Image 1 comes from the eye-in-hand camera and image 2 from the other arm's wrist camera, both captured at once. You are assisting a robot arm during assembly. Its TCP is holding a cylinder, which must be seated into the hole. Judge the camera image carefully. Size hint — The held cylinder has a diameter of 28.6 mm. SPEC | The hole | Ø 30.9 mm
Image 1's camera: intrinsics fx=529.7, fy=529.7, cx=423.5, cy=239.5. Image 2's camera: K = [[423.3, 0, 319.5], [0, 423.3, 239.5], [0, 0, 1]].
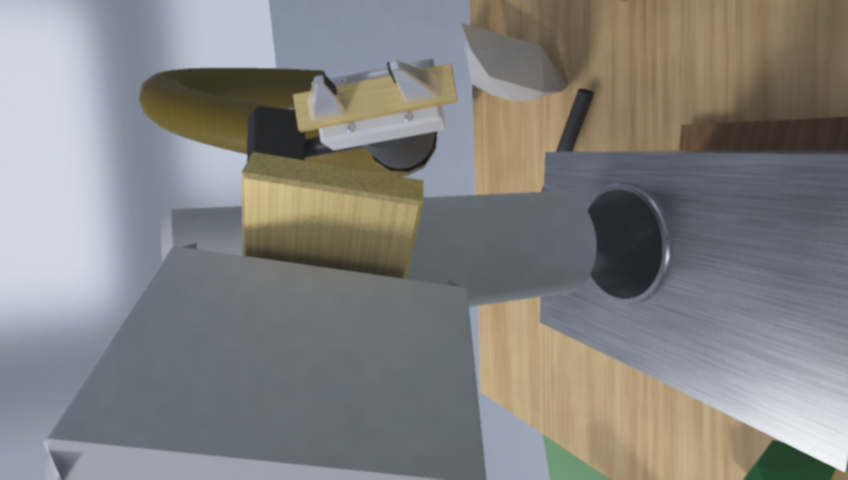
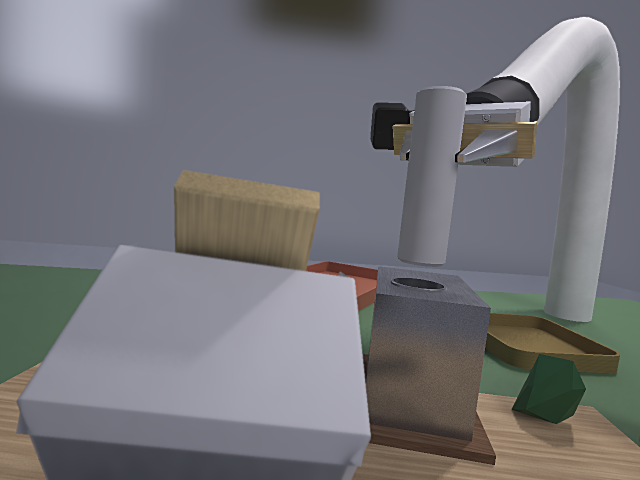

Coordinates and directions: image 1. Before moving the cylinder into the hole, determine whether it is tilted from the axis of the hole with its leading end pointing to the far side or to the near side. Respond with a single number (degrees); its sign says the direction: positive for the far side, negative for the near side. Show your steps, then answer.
Leading end at [565, 241]
30 mm back along its center line: [472, 250]
If it were straight, that would be at [472, 250]
The difference has a component of 0.0 px to the near side
At about 1.87 px/mm, that's 0.0 / 1.87 = 0.0 mm
Its rear end leans asin(0.0 / 30) = 0° that way
Answer: 0

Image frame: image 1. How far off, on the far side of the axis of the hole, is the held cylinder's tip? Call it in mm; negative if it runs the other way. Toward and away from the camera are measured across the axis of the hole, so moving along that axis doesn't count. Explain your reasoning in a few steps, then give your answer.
Image 1: leading end at [565, 241], hole at [618, 244]
Image 2: leading end at [420, 262], hole at [418, 283]
Let g be the gap along the axis, d the offset away from image 1's camera, and s the offset downward in image 1
s ≈ -2.2 mm
In image 1 it looks 13.6 mm out along the axis: 0.72 g + 0.69 d + 0.01 s = 13.6
In image 2 it looks 12.3 mm out along the axis: 0.98 g - 0.17 d + 0.06 s = 12.3
Solving: g = 13.6 mm, d = 5.5 mm
Answer: 5.5

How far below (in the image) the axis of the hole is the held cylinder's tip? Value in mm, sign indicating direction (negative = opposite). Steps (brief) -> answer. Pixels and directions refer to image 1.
Leading end at [565, 241], hole at [618, 244]
Gap along the axis ≈ 13.6 mm
Pushed straight in, it lands at [603, 237]
Its miss has a component of 7.8 px toward the top of the picture
Scale that way ≈ 3.5 px/mm
Offset = 7.8 / 3.5 = 2.2 mm
Answer: -2.2

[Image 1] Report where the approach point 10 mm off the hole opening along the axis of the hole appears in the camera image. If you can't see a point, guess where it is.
[590, 247]

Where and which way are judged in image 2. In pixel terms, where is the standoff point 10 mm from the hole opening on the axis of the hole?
[420, 267]

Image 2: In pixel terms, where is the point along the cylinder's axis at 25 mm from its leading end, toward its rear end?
[425, 221]

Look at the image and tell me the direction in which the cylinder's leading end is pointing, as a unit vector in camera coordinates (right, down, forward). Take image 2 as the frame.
[-0.10, 0.99, 0.11]

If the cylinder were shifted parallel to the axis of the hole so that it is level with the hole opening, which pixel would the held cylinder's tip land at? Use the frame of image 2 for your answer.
[417, 284]

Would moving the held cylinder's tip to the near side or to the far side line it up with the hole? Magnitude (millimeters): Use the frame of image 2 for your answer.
5.9 mm to the far side
